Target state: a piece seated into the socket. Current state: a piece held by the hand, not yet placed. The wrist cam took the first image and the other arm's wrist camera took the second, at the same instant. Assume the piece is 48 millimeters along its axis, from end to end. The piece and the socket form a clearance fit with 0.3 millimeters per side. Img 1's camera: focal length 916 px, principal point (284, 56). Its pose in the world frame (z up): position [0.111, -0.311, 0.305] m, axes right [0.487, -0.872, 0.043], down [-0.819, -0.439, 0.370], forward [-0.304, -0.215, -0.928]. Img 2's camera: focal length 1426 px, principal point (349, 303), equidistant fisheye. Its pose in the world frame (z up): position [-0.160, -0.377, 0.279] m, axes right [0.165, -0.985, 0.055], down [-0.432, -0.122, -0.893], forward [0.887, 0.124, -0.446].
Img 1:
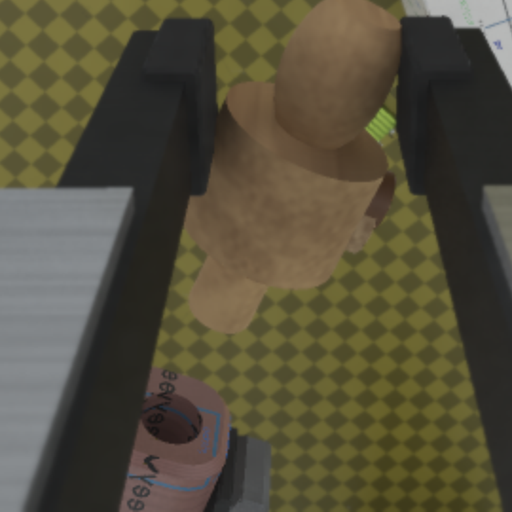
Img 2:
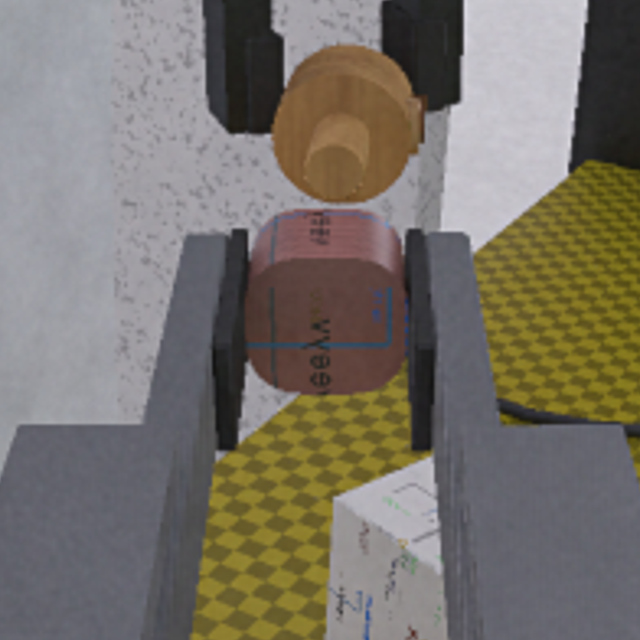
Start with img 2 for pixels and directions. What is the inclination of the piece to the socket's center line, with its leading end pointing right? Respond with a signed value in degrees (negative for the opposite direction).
-4
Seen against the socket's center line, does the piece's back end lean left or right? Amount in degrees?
4° right
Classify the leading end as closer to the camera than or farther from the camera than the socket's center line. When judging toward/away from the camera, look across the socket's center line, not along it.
closer
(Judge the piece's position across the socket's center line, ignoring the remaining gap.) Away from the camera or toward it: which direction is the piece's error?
Toward the camera.
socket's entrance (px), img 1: (171, 417)
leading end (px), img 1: (218, 310)
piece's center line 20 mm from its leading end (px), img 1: (275, 195)
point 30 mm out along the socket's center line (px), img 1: (233, 263)
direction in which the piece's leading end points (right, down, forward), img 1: [-0.40, 0.85, 0.33]
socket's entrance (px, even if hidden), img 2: (333, 265)
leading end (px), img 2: (334, 172)
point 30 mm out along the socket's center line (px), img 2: (335, 178)
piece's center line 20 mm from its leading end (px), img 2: (344, 127)
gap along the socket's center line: 24 mm
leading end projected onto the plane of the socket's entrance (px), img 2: (332, 242)
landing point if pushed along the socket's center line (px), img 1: (168, 435)
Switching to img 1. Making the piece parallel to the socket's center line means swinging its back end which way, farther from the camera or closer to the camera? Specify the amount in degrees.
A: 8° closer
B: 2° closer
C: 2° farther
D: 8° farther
B
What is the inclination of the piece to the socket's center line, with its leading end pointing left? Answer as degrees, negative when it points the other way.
4
